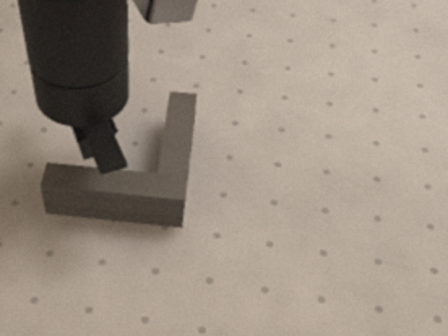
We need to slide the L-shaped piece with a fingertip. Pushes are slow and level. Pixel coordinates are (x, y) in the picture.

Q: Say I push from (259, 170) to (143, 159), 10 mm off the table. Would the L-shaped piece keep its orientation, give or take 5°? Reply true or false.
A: false
